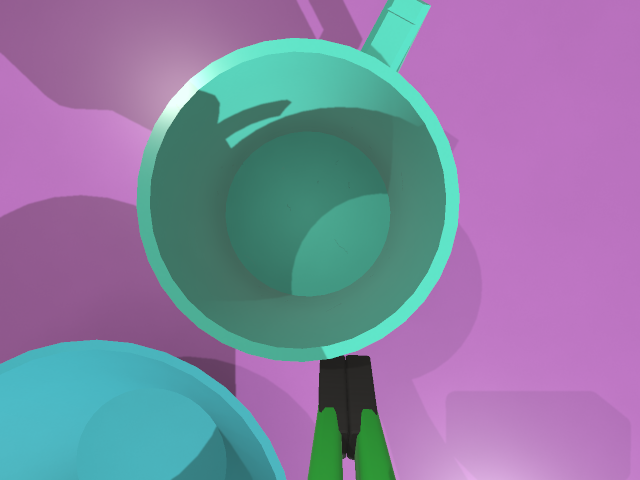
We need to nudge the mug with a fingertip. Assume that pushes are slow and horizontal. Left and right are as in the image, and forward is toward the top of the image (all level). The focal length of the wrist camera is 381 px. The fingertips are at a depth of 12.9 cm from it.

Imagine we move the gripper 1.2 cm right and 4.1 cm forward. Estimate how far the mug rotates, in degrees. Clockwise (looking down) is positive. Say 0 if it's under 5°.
-19

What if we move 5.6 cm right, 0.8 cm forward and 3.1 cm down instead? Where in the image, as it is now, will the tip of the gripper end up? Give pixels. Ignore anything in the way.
(472, 321)

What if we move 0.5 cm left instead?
(329, 367)

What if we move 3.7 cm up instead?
(353, 421)

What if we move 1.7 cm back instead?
(344, 417)

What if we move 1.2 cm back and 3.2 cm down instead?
(340, 368)

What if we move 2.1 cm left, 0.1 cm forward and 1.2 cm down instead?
(285, 353)

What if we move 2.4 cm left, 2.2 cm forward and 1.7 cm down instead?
(278, 294)
